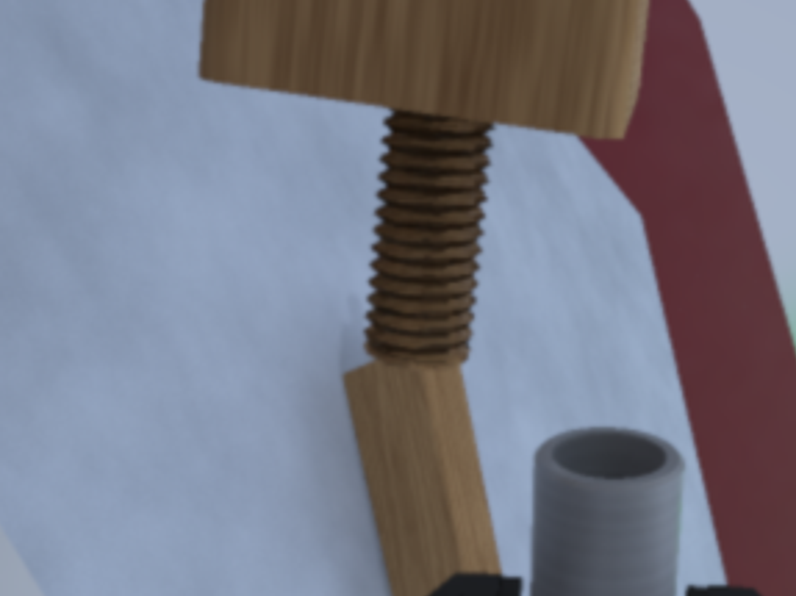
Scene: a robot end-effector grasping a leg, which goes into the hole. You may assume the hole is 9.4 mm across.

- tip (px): [416, 354]
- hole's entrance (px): [609, 454]
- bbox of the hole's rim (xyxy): [551, 431, 666, 479]
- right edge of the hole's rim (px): [666, 455]
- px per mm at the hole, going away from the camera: 5.0
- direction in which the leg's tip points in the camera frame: [-0.13, 0.94, 0.31]
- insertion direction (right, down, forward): [-0.04, 0.93, 0.35]
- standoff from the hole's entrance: 10.8 mm
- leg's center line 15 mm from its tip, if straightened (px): [414, 151]
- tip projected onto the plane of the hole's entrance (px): [417, 486]
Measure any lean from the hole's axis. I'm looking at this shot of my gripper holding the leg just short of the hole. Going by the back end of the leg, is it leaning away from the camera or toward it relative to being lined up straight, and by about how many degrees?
Away from the camera, 2°
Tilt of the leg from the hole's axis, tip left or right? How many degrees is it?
6 degrees left
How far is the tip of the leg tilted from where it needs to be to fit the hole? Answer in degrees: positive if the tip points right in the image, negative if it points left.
-6°
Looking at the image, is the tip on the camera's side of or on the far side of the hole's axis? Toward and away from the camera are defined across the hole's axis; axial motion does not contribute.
camera's side
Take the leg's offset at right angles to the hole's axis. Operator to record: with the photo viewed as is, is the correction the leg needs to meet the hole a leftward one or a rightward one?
Rightward
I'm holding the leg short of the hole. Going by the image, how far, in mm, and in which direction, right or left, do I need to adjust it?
15.0 mm, right
